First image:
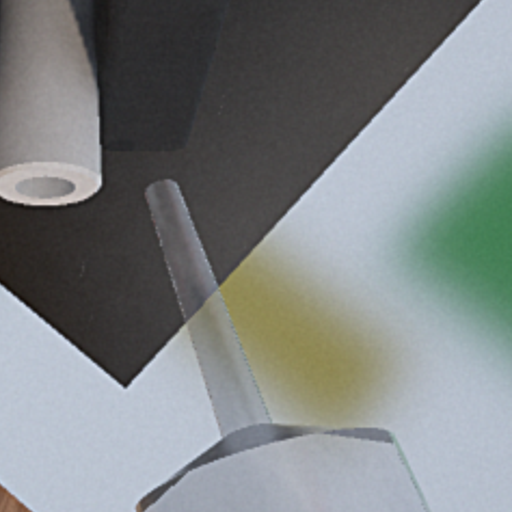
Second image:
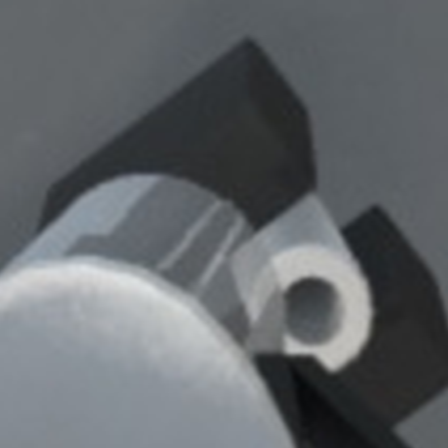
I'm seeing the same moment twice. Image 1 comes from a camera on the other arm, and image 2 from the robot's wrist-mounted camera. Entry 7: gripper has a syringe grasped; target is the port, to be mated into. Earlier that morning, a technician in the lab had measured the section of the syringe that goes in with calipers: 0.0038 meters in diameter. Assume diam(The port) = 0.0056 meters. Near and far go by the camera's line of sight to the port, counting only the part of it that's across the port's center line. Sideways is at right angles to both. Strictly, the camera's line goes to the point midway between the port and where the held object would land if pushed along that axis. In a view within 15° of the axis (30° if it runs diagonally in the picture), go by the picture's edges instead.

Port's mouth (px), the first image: (45, 187)
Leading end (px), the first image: (160, 189)
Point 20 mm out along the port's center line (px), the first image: (45, 422)
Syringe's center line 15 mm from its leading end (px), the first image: (217, 347)
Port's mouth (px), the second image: (312, 311)
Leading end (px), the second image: (224, 218)
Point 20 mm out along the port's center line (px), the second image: (354, 403)
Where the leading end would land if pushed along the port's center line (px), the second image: (224, 216)
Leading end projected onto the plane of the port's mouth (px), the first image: (160, 183)
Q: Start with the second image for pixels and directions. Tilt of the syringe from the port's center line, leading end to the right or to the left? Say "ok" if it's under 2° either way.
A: Right
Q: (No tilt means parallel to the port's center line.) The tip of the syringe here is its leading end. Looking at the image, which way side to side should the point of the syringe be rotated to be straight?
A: Left
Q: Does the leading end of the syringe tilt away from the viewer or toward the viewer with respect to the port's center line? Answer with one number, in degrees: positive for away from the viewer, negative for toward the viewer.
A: +8
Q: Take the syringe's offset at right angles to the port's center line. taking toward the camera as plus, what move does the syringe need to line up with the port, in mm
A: -10 mm
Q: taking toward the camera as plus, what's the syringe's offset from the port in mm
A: +10 mm
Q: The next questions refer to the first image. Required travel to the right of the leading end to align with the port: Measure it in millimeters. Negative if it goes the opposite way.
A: -11
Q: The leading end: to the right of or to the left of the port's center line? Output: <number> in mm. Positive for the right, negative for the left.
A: +11
